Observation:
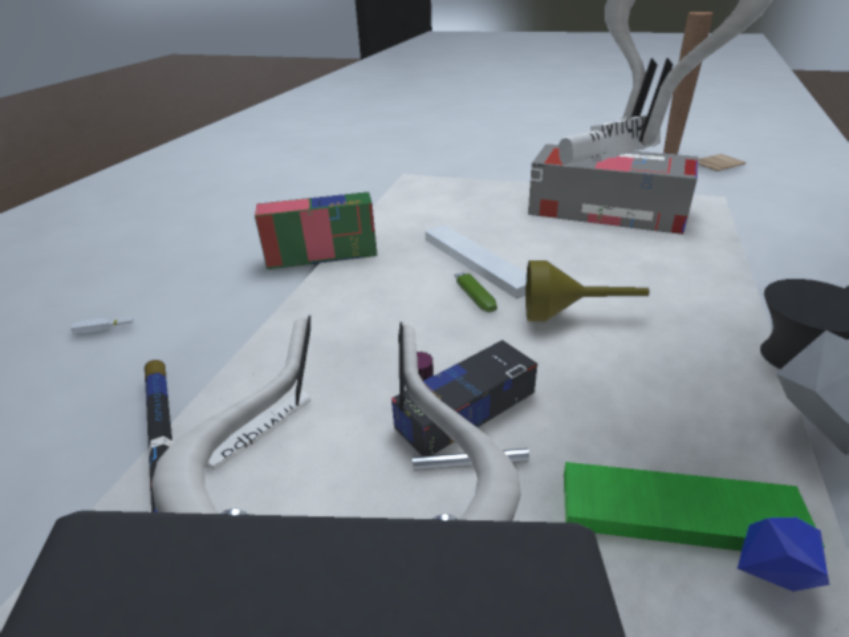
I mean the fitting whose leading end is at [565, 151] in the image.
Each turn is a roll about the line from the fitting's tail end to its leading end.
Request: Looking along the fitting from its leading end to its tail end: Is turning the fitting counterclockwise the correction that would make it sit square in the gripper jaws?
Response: No
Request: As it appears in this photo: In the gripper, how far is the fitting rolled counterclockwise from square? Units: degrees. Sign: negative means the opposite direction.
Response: 10
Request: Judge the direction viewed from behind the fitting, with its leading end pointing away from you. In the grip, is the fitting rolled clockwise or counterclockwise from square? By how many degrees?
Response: Clockwise, 10°
